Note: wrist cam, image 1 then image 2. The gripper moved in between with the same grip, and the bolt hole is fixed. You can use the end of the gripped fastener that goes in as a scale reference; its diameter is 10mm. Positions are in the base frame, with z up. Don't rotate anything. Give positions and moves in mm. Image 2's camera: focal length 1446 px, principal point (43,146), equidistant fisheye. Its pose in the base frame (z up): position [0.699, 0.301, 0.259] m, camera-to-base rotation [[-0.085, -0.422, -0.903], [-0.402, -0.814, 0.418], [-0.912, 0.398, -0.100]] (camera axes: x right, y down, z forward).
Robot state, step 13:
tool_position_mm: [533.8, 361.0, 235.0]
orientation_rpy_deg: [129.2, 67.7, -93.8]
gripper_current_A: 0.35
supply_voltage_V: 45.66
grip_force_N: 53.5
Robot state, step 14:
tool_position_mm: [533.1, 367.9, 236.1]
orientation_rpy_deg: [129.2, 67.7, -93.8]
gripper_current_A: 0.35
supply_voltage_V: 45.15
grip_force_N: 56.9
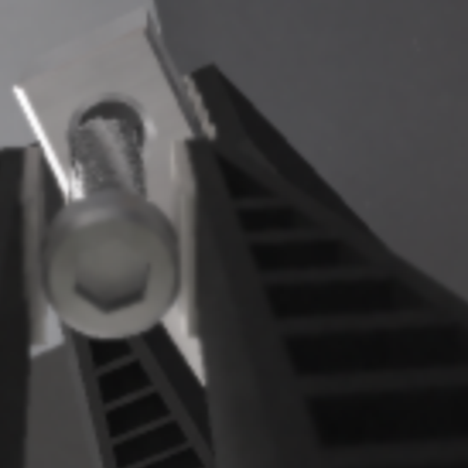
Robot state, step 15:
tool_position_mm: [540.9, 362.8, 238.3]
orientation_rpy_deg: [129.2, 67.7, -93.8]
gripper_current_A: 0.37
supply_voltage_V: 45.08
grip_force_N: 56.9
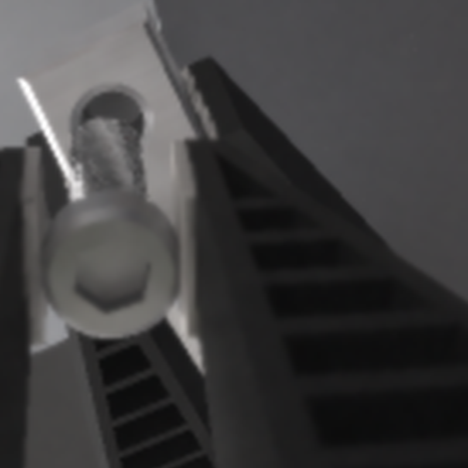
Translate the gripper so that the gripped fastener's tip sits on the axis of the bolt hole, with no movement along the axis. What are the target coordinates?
[540.0, 361.5, 238.5]
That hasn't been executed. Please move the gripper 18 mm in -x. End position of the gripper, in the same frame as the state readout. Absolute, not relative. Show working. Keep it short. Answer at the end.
Now at [540.9, 362.8, 238.3]
Move by [-18.0, 0.0, 0.0]
x: 540.9 - 18.0 = 522.9
y: 362.8 + 0.0 = 362.8
z: 238.3 + 0.0 = 238.3
So: [522.9, 362.8, 238.3]
